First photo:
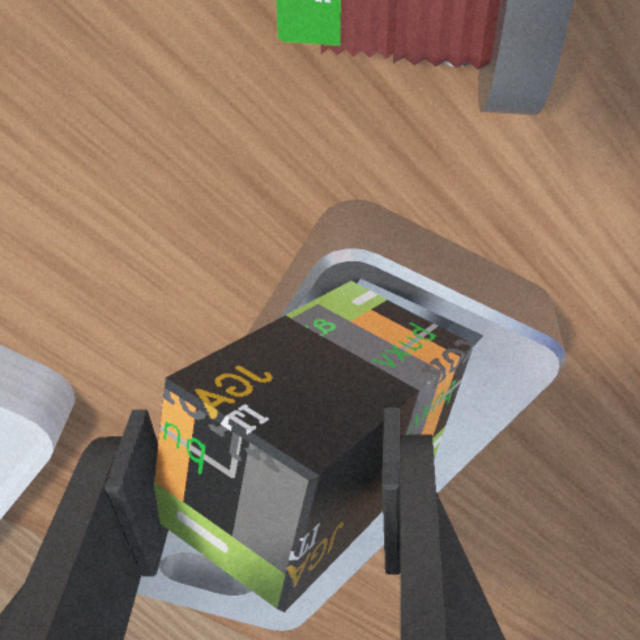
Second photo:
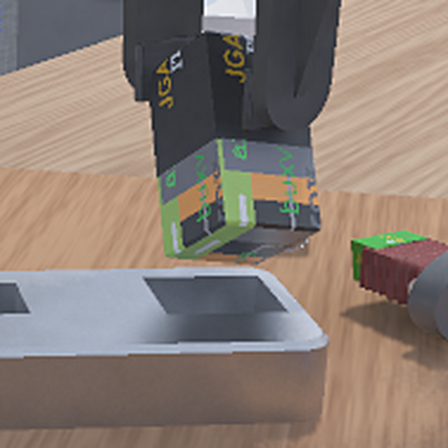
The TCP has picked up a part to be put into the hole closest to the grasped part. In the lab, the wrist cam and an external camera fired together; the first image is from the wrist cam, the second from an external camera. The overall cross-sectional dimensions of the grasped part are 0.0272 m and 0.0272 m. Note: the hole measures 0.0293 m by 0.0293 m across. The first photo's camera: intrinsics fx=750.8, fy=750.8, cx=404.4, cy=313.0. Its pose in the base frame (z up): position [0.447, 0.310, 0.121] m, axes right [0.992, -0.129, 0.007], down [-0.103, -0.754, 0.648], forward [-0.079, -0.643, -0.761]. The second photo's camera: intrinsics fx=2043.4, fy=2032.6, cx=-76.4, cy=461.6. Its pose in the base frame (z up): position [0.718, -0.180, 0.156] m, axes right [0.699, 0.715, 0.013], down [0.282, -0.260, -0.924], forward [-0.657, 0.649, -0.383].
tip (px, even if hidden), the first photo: (395, 368)
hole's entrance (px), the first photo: (387, 353)
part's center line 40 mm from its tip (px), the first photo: (262, 469)
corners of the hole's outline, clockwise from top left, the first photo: (360, 278), (483, 335), (410, 416), (295, 370)
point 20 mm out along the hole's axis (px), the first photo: (386, 424)
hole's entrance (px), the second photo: (213, 294)
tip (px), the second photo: (242, 245)
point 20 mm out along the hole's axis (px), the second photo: (219, 214)
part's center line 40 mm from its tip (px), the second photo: (225, 91)
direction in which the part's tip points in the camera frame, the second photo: [0.07, 0.98, -0.21]
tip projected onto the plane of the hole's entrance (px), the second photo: (239, 291)
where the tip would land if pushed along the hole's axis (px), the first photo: (395, 329)

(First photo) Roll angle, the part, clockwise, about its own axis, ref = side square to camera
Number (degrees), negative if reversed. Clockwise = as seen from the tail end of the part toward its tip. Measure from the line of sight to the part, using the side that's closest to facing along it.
-30

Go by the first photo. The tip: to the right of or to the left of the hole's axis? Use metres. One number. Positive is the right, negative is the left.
0.0017

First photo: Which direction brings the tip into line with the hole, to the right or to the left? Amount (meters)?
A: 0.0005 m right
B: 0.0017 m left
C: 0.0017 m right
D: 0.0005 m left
B

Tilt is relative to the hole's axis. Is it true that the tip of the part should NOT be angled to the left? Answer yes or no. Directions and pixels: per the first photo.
no

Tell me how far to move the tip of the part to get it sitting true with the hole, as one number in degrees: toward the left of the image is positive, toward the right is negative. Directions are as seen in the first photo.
30°

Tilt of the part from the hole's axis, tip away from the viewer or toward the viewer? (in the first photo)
away

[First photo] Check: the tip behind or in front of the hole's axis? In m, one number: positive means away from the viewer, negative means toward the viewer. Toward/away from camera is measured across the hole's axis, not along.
-0.0068

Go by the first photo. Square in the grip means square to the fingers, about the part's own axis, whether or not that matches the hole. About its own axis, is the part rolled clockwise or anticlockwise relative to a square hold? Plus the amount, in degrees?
clockwise, 16°

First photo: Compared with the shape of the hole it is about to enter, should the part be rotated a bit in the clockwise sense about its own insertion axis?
Yes

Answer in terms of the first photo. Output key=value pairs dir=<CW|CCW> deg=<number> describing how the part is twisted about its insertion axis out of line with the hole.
dir=CCW deg=20

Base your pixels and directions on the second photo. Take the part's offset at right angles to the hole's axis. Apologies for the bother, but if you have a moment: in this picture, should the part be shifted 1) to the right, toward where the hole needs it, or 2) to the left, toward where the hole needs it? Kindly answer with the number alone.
2

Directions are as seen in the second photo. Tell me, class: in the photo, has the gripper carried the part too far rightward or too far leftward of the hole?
It has carried it too far rightward.
